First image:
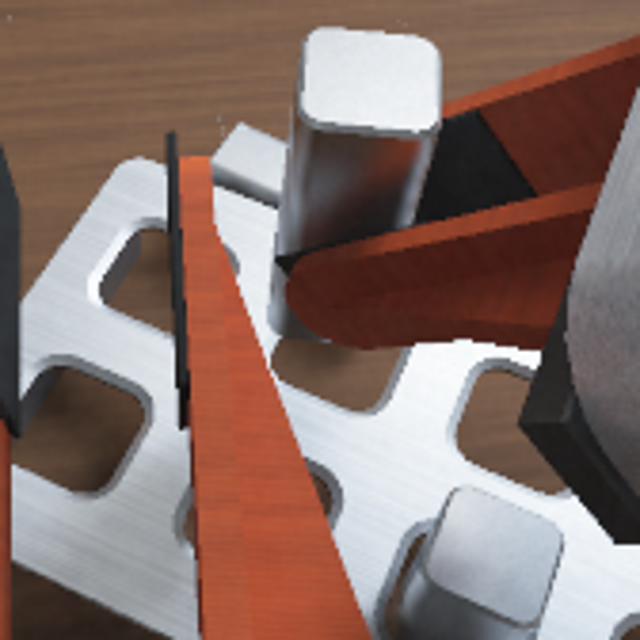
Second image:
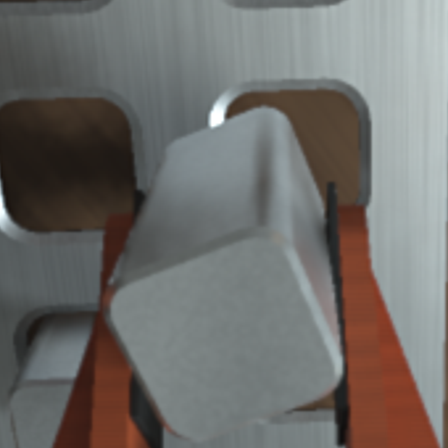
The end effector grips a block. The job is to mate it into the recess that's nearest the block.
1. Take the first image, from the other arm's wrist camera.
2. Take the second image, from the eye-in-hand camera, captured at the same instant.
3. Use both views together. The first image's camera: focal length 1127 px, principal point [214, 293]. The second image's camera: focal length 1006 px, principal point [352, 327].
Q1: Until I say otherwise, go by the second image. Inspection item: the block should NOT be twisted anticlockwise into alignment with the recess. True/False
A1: True
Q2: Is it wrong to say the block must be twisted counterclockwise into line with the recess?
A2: Yes
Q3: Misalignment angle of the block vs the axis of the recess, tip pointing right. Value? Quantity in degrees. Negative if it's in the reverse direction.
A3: 1
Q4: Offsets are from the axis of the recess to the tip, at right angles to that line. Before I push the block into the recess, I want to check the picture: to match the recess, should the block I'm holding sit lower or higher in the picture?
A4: lower
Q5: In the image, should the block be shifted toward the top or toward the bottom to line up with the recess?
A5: Toward the bottom
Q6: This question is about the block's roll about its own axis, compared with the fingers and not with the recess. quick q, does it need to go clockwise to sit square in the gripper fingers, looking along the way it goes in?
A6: yes
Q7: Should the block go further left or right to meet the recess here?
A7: right
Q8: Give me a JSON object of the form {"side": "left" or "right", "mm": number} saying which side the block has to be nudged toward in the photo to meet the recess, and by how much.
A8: {"side": "right", "mm": 8}
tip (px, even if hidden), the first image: [324, 297]
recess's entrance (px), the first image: [338, 348]
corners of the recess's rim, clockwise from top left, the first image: [306, 284], [412, 327], [371, 418], [260, 370]
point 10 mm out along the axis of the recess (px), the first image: [345, 321]
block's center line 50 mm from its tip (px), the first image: [366, 100]
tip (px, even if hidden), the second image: [243, 185]
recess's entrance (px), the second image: [292, 159]
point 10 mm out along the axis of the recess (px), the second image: [294, 175]
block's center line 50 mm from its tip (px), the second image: [227, 323]
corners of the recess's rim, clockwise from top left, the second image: [219, 93], [359, 88], [361, 220], [229, 226]
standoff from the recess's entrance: 26 mm
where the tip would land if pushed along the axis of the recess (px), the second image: [246, 141]
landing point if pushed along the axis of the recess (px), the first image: [307, 371]
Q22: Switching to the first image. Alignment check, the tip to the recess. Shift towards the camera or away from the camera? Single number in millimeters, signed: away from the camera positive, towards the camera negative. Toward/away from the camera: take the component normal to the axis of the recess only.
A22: 7
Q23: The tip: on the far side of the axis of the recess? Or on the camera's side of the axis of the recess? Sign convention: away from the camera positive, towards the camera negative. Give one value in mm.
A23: -7
